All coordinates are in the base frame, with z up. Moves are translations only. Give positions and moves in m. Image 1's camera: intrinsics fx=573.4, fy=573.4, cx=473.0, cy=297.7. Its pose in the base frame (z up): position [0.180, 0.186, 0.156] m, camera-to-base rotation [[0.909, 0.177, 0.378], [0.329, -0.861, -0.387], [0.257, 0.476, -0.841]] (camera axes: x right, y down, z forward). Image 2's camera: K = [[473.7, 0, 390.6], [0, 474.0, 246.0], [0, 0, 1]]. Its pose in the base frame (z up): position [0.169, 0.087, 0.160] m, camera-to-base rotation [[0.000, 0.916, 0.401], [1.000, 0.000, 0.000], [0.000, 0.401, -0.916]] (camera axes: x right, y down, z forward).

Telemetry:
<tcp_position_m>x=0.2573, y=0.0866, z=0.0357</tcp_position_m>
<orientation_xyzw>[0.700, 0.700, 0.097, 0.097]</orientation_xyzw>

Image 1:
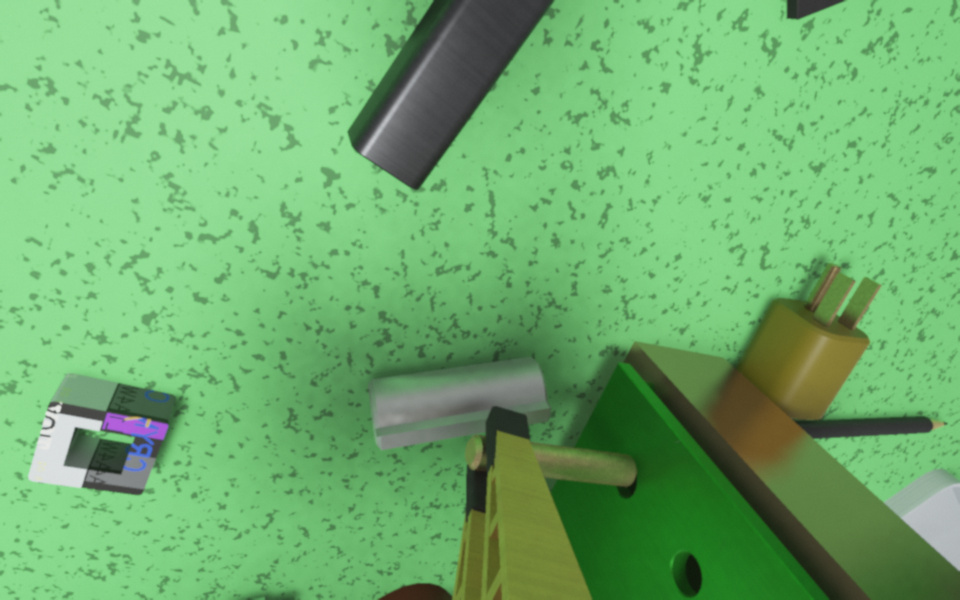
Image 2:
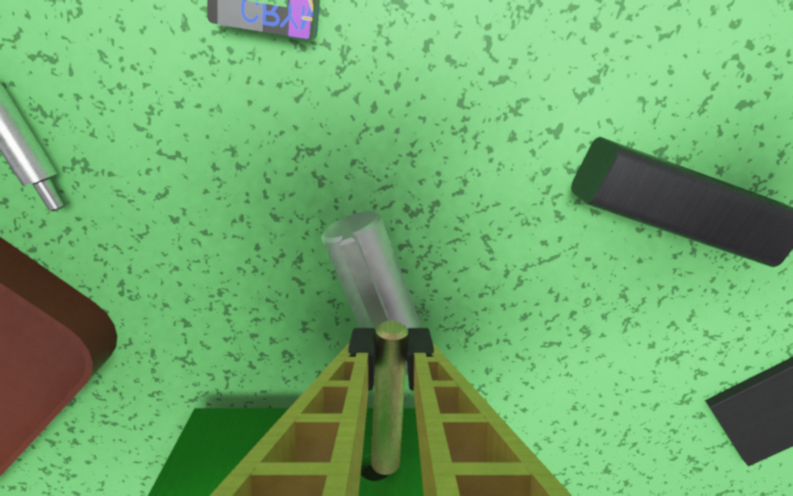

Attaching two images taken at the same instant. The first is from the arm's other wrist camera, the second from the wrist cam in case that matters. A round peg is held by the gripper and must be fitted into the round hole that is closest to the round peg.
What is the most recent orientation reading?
[0.700, 0.700, 0.097, 0.097]
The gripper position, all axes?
x=0.2573, y=0.0866, z=0.0357
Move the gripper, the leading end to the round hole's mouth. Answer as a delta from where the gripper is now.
x=0.0003, y=-0.0036, z=0.0002
